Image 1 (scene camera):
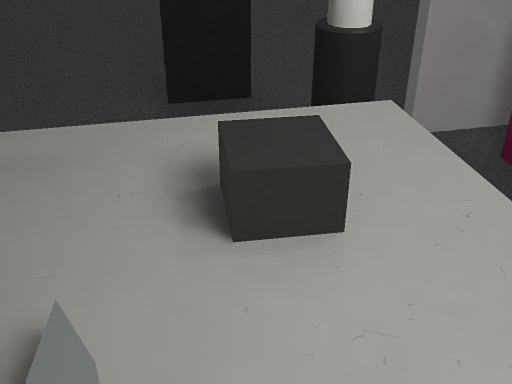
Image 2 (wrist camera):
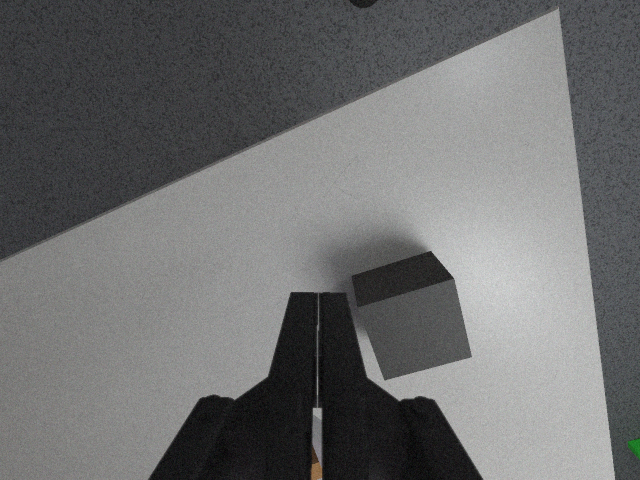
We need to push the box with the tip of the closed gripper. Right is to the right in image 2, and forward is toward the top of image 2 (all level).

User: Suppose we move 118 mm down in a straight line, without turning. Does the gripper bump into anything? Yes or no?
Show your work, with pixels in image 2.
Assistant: Path of the gripper's tip: (318, 314) to (318, 217)
Height above the table: 150 mm to 32 mm
Nothing is in the way.
Answer: No
